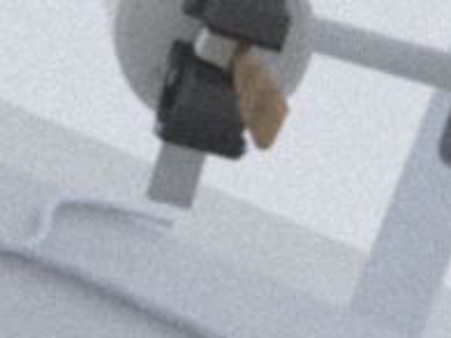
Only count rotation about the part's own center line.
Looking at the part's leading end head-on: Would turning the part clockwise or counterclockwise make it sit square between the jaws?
Counterclockwise
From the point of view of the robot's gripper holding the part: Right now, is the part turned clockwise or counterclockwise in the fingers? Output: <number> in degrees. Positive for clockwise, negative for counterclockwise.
-9
